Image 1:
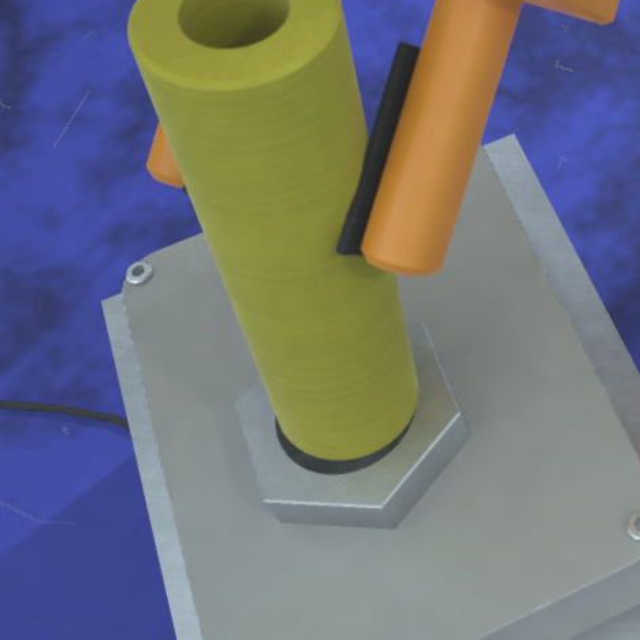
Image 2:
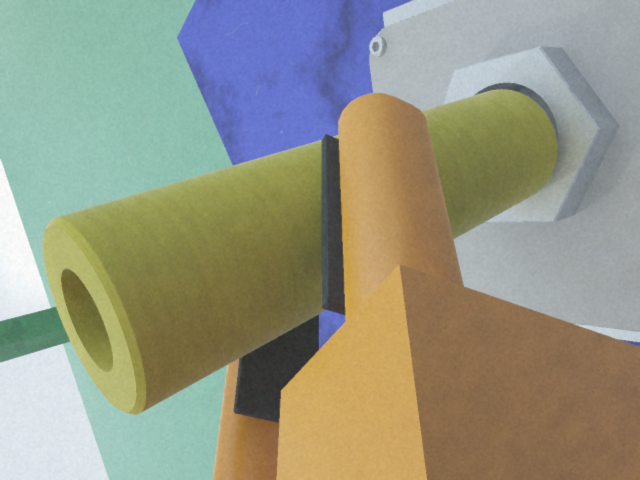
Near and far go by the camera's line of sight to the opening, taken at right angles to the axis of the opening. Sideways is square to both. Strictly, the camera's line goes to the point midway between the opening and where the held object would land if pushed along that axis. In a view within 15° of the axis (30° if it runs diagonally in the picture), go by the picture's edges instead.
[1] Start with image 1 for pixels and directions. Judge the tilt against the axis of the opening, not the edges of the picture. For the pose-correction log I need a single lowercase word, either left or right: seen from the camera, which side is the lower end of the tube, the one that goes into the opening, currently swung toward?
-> left
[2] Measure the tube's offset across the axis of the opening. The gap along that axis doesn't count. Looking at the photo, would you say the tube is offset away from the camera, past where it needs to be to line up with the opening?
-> Yes
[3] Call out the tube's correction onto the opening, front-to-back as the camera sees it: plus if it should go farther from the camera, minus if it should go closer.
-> -0.8 mm
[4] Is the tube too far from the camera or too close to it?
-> Too far from the camera, by 0.8 mm.
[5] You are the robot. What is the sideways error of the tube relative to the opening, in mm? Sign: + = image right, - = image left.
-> +1.4 mm
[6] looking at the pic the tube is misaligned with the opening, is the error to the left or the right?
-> to the right
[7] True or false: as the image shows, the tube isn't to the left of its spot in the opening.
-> True
